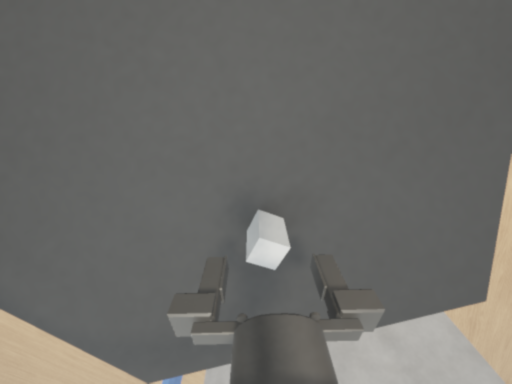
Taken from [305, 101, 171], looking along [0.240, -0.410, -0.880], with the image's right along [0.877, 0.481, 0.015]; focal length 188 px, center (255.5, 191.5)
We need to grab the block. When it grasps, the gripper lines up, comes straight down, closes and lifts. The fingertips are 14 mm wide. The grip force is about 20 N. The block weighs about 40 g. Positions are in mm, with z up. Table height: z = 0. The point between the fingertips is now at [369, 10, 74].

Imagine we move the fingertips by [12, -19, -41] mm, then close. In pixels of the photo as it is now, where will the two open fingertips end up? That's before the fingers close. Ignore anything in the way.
[235, 245] and [297, 244]

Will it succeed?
Yes

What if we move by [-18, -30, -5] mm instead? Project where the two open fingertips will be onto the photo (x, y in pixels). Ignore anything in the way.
[192, 272] and [268, 271]

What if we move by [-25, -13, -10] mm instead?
[193, 251] and [271, 249]

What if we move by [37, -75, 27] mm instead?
[226, 359] and [300, 357]

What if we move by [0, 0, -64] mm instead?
[235, 212] and [294, 211]
